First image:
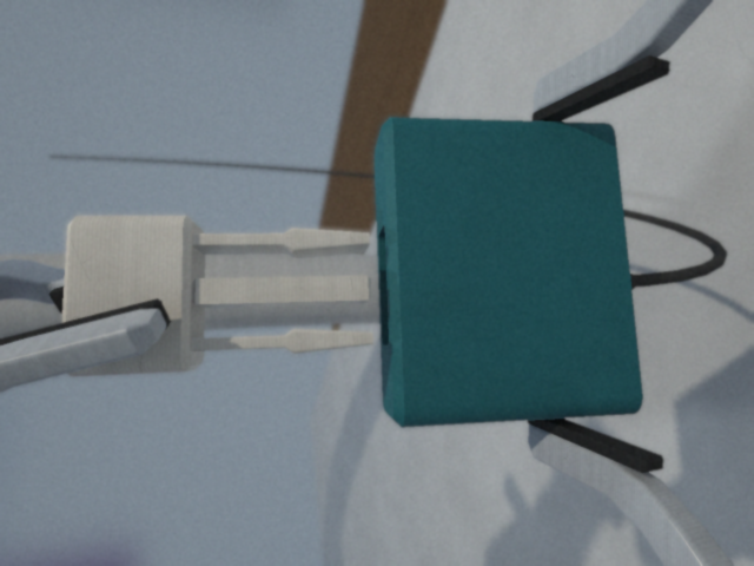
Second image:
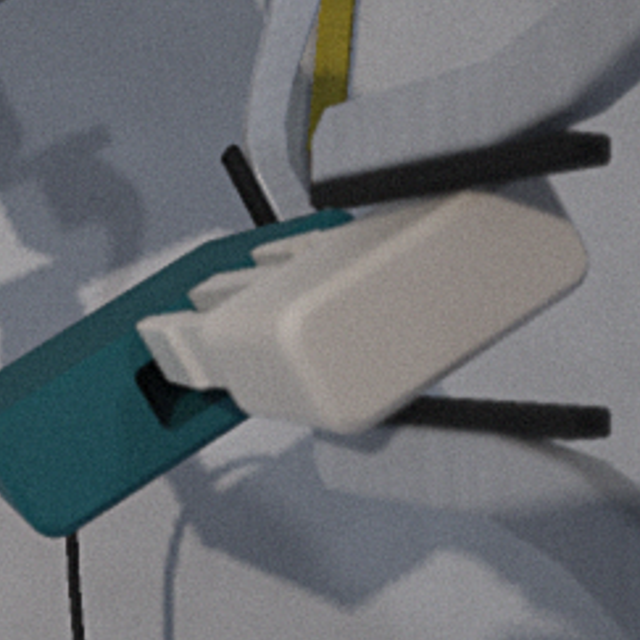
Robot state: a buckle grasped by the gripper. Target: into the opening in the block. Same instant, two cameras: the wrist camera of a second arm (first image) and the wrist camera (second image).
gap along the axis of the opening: 3.1 mm

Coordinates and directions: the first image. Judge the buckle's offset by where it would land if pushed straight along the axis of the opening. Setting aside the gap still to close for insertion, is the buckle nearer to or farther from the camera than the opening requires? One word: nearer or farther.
nearer

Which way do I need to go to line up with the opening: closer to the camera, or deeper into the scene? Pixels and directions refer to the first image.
Deeper into the scene.
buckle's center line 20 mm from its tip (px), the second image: [294, 306]
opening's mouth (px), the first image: [383, 286]
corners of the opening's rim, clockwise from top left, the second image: [129, 373], [275, 280], [311, 342], [166, 435]
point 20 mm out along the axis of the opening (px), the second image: [297, 361]
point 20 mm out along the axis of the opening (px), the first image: [267, 288]
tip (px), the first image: [369, 290]
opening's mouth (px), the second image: [221, 357]

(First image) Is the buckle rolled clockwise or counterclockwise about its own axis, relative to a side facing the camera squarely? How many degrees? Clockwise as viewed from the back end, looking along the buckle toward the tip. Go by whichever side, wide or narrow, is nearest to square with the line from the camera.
6° counterclockwise
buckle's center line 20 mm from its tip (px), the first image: [243, 293]

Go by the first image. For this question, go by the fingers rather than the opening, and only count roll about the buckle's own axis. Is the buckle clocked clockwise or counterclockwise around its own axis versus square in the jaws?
counterclockwise
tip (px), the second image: [217, 312]
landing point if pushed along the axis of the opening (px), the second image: [207, 313]
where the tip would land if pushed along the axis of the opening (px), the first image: [388, 289]

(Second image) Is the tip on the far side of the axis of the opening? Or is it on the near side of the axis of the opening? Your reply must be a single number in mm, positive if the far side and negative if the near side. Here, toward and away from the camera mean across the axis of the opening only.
-1.7

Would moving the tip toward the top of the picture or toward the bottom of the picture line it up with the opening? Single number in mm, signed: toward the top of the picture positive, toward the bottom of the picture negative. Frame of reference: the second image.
-5.1

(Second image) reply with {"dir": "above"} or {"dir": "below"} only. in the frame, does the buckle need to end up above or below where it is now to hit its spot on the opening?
{"dir": "below"}

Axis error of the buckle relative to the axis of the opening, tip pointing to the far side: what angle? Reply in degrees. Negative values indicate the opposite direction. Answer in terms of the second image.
0

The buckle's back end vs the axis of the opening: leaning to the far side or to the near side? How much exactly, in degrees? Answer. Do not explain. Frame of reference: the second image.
0°
